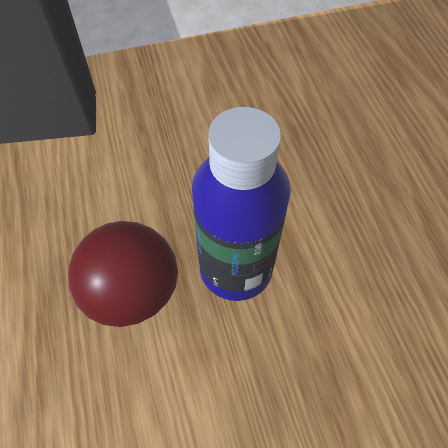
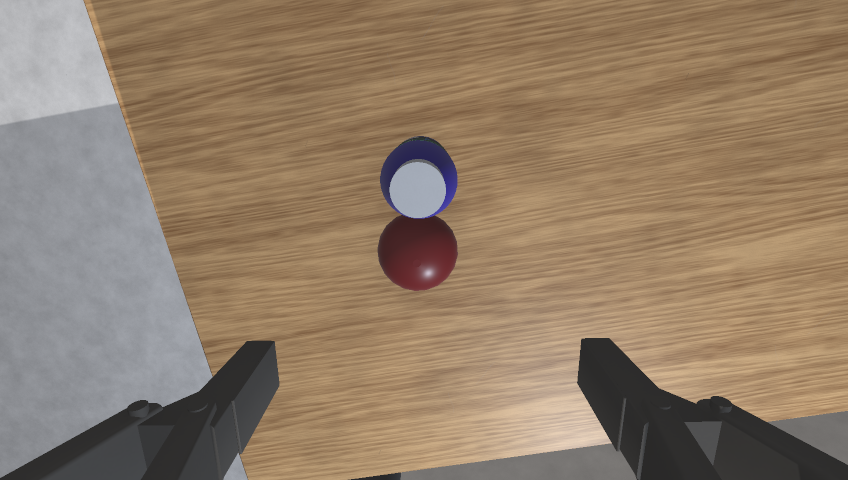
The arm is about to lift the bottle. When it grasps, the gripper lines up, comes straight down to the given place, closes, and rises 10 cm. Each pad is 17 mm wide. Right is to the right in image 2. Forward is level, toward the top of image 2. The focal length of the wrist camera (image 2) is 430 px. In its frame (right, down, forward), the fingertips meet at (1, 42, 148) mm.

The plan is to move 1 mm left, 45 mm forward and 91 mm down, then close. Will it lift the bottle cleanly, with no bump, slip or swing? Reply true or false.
true

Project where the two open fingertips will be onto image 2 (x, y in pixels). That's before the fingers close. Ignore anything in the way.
(324, 192) and (524, 190)

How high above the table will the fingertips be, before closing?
111 mm
